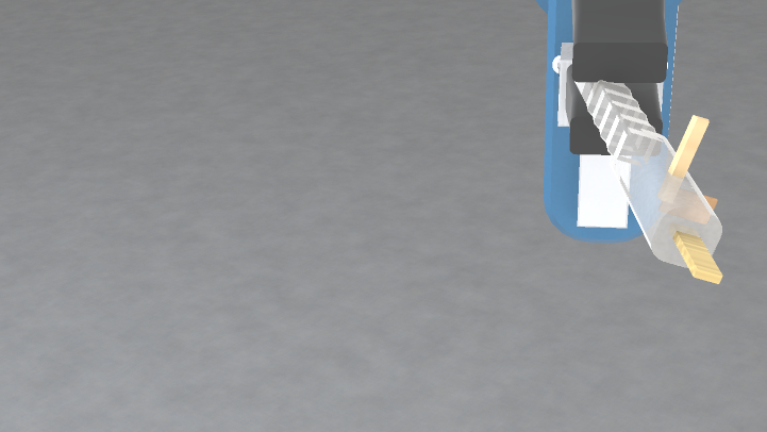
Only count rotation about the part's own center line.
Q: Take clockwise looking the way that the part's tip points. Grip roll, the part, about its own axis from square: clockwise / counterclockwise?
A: Counterclockwise
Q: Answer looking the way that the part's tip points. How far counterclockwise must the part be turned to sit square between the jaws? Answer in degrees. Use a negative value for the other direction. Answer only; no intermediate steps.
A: -19
